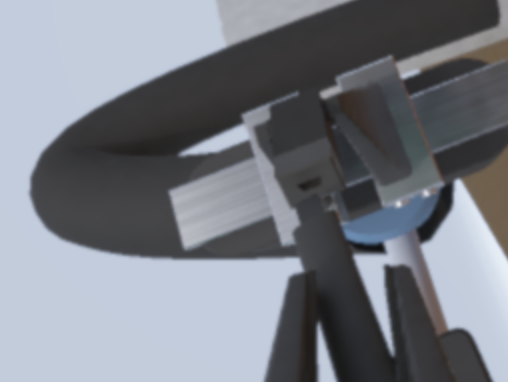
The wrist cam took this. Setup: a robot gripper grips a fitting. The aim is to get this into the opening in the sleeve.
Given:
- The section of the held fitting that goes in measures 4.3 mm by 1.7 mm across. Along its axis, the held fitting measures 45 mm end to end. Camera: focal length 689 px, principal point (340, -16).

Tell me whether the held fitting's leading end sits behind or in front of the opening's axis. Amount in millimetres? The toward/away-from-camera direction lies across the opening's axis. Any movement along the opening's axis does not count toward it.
0.7 mm behind
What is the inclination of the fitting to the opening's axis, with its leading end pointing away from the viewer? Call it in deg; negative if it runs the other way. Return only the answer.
-3.6
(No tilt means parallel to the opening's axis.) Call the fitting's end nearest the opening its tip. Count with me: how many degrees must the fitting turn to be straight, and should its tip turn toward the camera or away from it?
3.6 degrees, away from the camera.
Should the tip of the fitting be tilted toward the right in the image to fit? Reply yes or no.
yes
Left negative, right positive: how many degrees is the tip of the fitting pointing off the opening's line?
-8.0°
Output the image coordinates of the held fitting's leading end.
(307, 201)
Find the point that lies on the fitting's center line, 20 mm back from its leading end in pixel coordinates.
(339, 297)
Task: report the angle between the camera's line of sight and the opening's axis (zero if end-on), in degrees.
38.7
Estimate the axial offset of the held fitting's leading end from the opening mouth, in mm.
3.4
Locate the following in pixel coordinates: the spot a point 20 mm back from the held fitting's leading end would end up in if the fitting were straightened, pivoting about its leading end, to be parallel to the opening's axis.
(319, 295)
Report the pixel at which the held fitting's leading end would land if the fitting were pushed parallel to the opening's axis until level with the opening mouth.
(305, 188)
